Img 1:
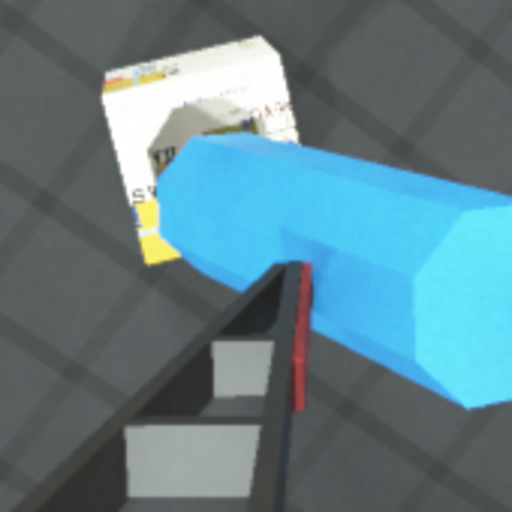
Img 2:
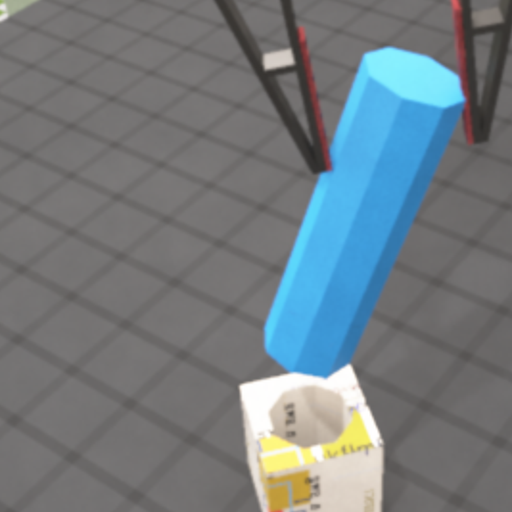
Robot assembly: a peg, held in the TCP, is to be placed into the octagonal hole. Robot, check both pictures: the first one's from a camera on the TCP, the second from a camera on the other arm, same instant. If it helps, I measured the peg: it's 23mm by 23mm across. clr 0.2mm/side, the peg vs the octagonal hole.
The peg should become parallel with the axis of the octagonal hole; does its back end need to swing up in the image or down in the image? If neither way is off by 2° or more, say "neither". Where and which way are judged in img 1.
Down
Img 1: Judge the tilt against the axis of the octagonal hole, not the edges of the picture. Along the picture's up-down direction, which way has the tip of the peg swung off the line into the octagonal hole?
Downward
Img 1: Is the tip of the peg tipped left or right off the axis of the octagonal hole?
Left
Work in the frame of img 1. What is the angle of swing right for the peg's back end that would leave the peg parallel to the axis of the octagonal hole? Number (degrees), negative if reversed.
-19
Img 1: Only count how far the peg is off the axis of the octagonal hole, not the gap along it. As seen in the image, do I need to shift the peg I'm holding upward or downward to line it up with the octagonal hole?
upward
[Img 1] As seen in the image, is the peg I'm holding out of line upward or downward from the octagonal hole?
downward
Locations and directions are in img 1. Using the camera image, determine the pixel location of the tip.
[222, 201]
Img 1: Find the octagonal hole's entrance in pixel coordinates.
[212, 160]
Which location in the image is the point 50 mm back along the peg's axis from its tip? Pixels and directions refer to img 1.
[361, 253]
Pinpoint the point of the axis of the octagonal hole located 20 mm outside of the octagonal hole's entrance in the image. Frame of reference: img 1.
[218, 181]
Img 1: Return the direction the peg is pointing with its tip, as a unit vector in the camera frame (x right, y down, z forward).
[-0.47, -0.13, 0.87]
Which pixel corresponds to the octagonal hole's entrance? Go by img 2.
[309, 414]
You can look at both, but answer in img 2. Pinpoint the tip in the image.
[306, 346]
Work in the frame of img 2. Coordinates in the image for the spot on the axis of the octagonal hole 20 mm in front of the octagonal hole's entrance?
[307, 368]
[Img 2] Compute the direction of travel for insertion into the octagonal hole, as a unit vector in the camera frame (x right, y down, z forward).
[0.04, 0.72, 0.69]
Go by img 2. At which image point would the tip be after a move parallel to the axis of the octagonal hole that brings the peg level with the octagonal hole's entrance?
[309, 418]
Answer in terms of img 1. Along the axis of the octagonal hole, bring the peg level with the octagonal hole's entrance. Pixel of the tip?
[211, 168]
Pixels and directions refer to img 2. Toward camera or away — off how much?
1 mm toward the camera.
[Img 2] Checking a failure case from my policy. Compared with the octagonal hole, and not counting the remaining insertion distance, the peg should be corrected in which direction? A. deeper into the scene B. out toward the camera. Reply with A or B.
A
